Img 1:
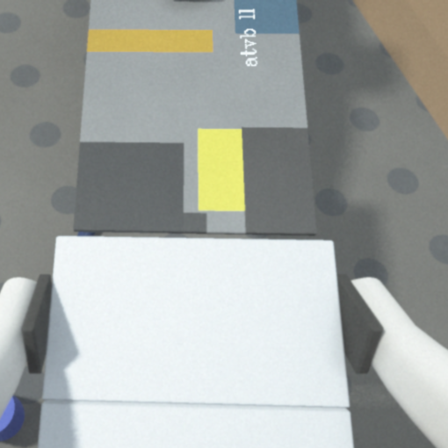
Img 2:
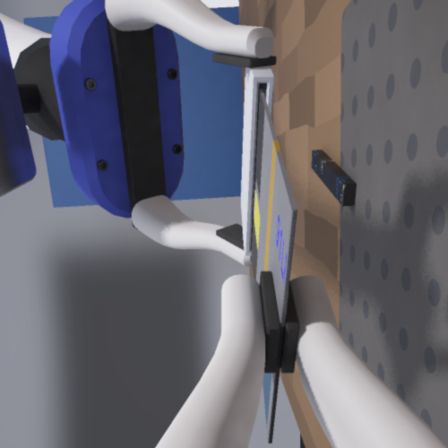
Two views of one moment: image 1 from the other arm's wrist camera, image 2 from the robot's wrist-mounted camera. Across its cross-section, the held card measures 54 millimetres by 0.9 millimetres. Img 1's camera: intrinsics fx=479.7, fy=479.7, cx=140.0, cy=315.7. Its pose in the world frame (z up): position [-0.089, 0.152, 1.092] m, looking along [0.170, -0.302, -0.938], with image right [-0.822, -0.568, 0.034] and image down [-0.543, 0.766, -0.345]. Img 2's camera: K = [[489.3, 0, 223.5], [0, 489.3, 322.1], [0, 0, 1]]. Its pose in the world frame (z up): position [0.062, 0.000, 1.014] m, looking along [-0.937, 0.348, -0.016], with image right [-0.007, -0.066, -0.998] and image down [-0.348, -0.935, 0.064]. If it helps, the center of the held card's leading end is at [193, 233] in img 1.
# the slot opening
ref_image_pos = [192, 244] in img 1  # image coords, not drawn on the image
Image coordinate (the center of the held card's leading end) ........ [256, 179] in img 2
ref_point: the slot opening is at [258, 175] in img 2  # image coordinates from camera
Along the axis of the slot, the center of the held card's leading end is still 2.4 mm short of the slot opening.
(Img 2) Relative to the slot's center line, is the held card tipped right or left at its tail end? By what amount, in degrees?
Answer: 0°
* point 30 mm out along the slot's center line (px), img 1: [192, 131]
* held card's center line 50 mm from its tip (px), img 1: [193, 55]
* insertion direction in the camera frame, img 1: [-0.03, 0.95, -0.30]
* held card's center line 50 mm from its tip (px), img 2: [266, 253]
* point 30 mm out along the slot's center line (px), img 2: [264, 213]
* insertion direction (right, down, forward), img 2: [0.00, -0.60, 0.80]
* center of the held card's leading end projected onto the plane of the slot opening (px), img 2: [256, 176]
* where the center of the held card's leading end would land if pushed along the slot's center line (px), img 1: [193, 243]

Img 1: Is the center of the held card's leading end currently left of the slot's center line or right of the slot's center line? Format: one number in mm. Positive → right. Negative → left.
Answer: 0.3
